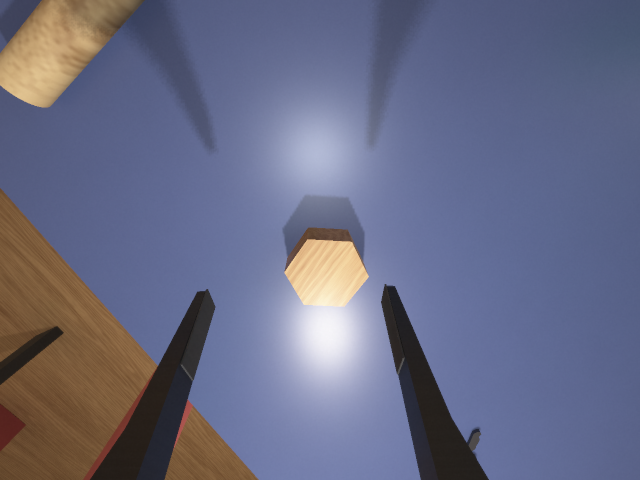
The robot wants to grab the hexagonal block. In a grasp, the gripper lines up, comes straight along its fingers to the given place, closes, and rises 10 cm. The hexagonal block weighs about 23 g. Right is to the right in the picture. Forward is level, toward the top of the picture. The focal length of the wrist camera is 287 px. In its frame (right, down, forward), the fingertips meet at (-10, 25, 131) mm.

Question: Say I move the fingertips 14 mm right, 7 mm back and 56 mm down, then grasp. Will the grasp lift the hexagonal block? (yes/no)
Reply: yes
